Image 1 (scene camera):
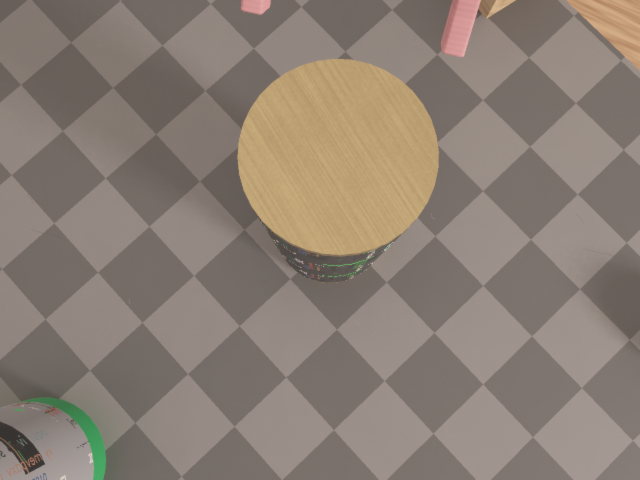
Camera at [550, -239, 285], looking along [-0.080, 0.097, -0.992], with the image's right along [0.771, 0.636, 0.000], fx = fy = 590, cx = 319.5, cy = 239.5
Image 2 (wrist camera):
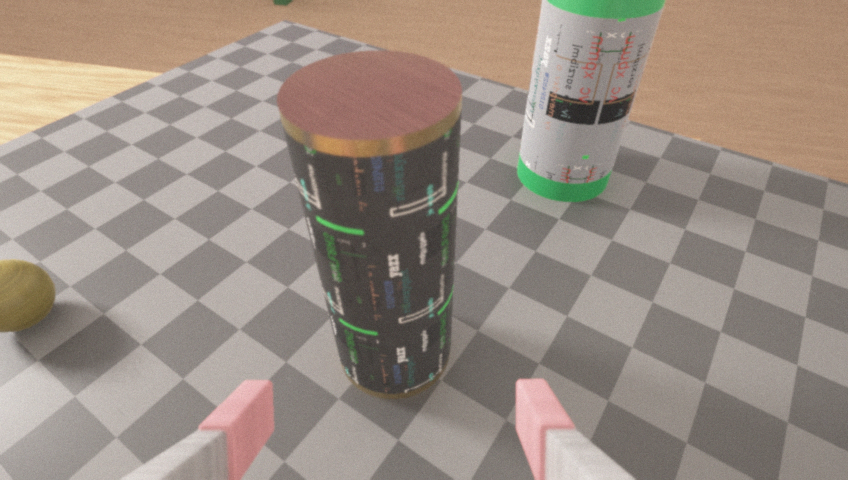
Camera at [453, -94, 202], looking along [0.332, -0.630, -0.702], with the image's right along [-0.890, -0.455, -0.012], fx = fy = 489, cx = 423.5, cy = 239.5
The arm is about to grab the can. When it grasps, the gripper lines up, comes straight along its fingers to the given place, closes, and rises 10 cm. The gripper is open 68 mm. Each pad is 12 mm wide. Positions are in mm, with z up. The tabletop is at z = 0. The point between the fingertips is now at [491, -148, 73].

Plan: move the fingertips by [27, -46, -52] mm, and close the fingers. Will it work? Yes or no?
Yes

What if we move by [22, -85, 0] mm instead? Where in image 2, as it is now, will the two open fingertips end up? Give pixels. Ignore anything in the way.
[367, 206] and [535, 205]

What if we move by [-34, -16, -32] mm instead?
[409, 456] and [619, 455]

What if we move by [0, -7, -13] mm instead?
[297, 408] and [518, 407]
